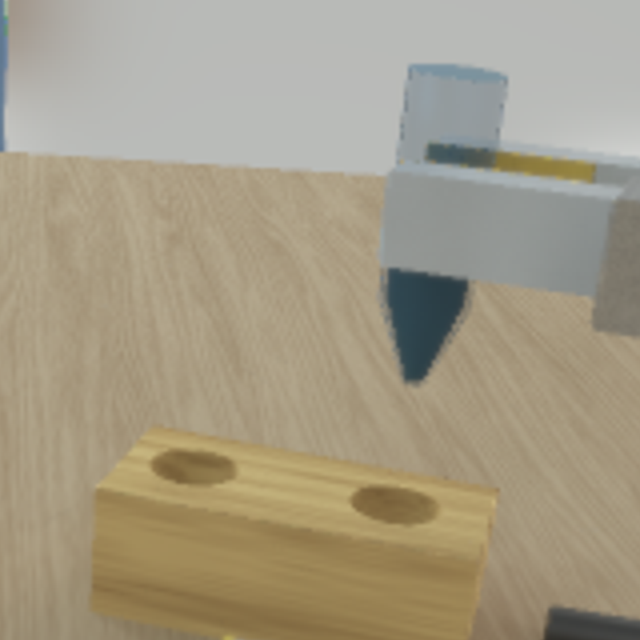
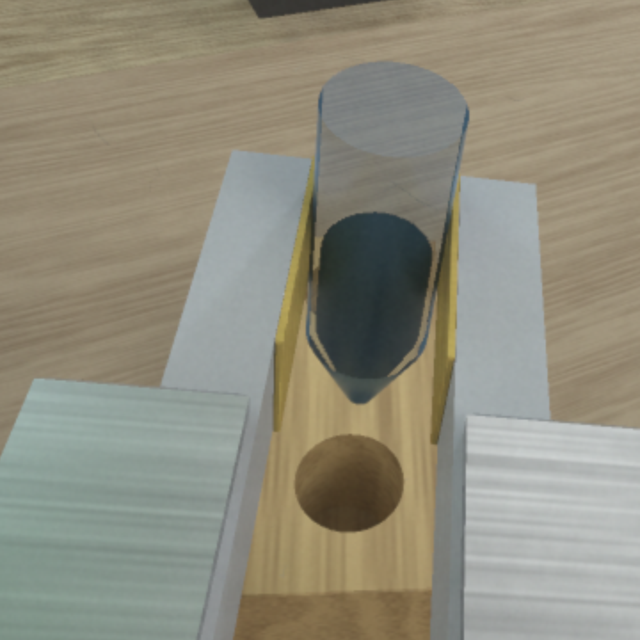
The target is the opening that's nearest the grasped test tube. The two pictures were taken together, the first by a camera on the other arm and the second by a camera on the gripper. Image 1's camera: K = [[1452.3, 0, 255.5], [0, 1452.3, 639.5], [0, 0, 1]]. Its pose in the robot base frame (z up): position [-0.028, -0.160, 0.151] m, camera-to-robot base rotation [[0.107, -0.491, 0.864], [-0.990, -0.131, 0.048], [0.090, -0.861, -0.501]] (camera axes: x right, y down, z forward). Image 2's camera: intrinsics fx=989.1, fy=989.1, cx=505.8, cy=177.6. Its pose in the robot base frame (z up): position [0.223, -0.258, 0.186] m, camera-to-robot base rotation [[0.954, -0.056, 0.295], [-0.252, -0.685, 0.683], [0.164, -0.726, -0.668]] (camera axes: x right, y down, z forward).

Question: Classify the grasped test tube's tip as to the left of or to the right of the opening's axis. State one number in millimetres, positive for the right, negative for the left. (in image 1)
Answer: 0
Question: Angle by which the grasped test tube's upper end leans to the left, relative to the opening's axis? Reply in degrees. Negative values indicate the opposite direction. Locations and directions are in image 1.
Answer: 0
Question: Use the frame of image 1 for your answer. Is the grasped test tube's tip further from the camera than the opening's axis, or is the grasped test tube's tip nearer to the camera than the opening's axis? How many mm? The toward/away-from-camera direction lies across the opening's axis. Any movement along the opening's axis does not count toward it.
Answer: 0 mm
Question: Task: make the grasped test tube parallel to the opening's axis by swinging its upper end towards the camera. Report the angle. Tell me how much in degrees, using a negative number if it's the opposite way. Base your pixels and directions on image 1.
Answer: 0
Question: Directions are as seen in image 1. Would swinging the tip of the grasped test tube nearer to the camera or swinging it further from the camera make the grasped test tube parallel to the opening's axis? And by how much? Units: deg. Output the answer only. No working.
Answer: 0°
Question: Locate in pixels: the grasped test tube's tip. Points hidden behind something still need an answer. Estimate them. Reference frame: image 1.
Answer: (412, 383)
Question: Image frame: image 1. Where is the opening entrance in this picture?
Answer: (395, 504)
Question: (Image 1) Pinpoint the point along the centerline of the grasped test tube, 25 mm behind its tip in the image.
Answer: (431, 255)
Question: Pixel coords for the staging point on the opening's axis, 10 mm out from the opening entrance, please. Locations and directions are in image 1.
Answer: (402, 459)
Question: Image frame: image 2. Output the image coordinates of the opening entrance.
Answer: (349, 481)
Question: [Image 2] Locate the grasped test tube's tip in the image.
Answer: (359, 392)
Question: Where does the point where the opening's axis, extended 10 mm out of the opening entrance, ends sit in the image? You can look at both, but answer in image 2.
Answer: (353, 450)
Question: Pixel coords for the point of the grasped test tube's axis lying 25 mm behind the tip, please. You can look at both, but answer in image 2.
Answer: (372, 287)
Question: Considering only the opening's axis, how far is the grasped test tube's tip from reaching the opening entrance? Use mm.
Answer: 26 mm
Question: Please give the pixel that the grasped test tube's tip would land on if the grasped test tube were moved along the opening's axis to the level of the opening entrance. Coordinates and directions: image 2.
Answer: (350, 480)
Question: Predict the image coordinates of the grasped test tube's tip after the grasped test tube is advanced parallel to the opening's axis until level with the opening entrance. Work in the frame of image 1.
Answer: (394, 504)
